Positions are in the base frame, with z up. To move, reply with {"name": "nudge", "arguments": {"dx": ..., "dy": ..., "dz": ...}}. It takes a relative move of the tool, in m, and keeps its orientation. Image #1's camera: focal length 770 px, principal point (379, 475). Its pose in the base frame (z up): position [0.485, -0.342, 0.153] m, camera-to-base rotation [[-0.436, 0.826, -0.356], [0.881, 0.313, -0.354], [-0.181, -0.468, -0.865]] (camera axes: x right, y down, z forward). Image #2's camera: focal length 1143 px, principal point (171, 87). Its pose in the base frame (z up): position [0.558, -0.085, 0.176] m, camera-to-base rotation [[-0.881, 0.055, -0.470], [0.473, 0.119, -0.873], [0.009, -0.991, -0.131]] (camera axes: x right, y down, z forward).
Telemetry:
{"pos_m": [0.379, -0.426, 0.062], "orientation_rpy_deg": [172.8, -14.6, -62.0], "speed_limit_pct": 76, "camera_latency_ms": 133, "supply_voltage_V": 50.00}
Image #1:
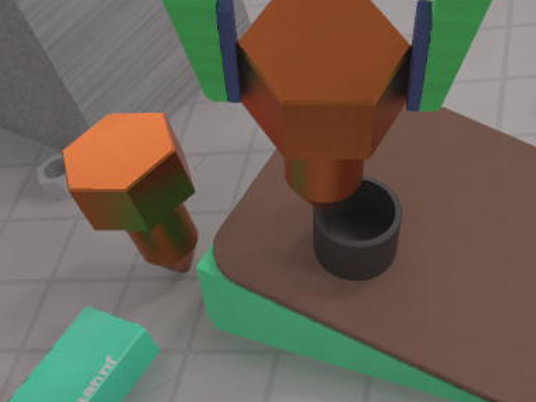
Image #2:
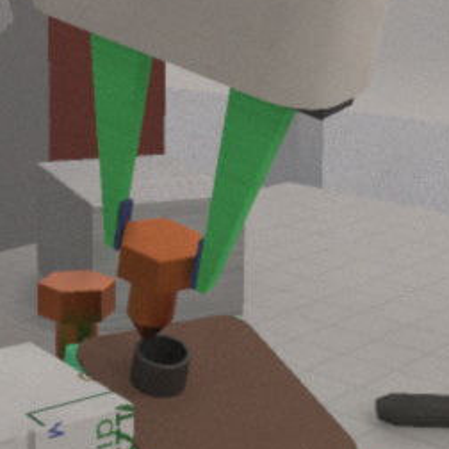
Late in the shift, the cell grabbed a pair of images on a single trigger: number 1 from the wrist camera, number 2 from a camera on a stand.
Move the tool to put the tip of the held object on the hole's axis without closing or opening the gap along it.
{"name": "nudge", "arguments": {"dx": -0.003, "dy": 0.007, "dz": -0.002}}
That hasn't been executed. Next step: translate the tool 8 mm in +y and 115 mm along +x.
{"name": "nudge", "arguments": {"dx": 0.115, "dy": 0.008, "dz": 0.000}}
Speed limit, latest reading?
76%
